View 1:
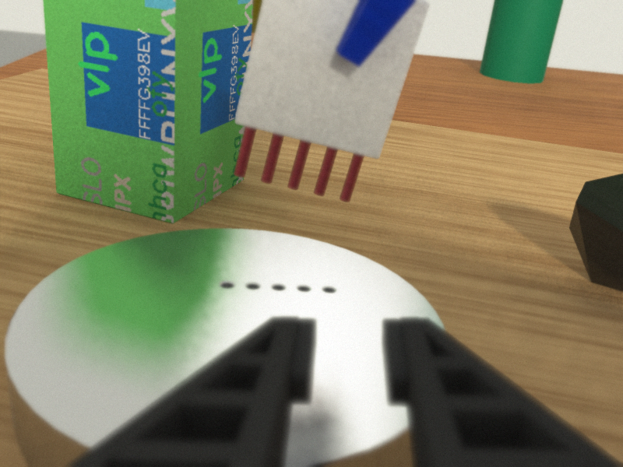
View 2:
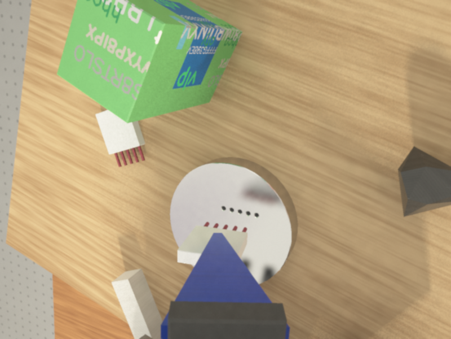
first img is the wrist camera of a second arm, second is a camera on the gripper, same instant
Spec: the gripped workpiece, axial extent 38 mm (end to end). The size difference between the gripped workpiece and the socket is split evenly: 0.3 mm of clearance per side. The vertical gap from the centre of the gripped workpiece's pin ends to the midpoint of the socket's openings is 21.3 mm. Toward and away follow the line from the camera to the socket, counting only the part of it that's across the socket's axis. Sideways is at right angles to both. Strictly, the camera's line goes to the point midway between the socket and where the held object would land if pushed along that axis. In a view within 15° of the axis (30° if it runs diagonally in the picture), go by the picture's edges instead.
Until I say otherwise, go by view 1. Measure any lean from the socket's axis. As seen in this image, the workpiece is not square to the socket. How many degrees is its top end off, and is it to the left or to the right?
10 degrees, to the right
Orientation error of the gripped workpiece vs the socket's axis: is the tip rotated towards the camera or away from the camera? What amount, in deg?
Towards, 1°
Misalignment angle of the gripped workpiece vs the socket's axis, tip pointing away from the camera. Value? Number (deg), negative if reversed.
-1
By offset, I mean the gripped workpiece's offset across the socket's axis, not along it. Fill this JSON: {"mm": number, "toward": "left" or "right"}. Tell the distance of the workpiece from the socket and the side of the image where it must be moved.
{"mm": 1.1, "toward": "left"}
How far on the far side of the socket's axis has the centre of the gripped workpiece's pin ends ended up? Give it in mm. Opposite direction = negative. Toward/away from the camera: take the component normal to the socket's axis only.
0.2
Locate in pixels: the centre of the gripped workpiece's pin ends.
(292, 187)
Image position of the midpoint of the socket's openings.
(278, 287)
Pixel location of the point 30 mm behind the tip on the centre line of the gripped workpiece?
(338, 25)
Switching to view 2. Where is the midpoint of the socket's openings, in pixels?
(239, 211)
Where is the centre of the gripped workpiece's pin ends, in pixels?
(226, 226)
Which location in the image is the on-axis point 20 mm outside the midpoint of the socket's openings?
(225, 225)
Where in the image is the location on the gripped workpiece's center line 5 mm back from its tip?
(223, 230)
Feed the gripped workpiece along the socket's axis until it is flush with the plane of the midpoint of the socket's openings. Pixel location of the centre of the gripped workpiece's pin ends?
(241, 212)
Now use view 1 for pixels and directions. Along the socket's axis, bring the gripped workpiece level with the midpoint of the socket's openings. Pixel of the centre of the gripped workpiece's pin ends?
(284, 287)
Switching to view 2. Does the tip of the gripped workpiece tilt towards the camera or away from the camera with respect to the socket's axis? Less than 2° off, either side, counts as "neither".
Away
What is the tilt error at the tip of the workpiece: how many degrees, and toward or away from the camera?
7° away from the camera
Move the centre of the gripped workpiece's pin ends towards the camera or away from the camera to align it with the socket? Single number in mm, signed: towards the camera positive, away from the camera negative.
-0.8
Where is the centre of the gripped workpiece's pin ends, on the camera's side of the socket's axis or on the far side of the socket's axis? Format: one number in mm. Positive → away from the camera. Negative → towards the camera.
-0.8
